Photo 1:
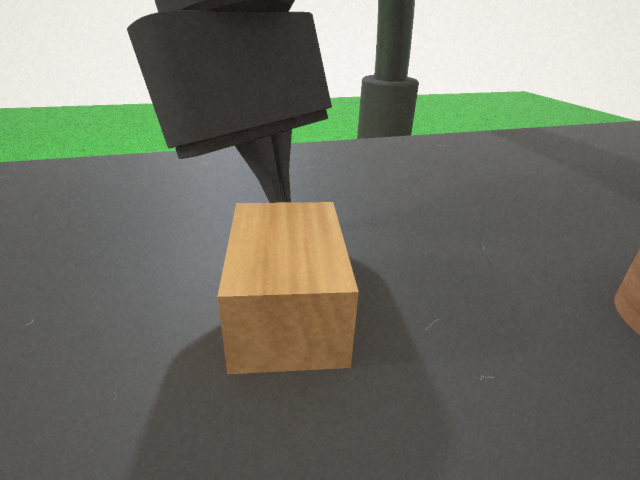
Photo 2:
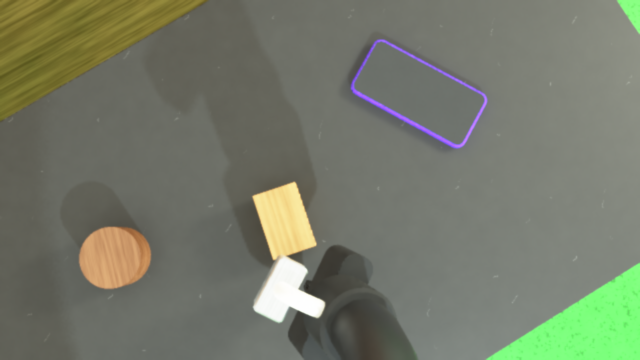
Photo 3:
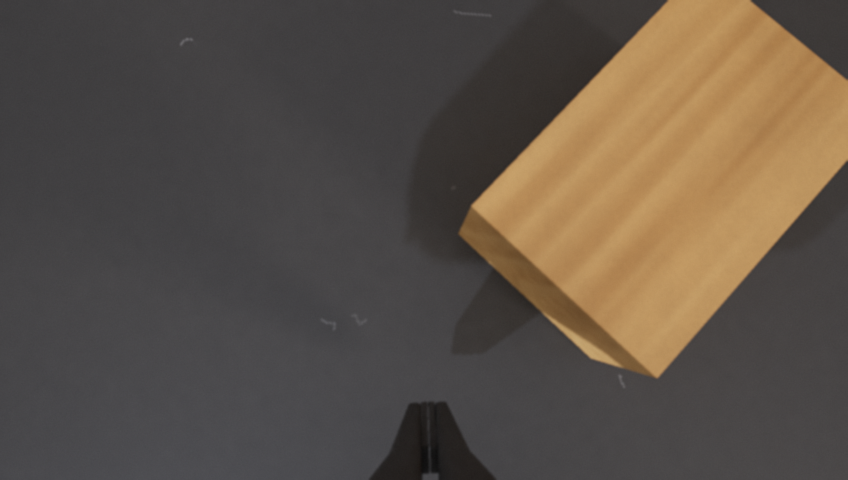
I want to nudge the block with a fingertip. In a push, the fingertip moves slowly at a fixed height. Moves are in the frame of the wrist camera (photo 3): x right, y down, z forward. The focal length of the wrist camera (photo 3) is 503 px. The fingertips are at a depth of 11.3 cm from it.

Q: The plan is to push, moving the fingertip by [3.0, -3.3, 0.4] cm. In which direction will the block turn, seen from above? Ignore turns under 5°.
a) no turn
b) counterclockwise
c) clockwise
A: a
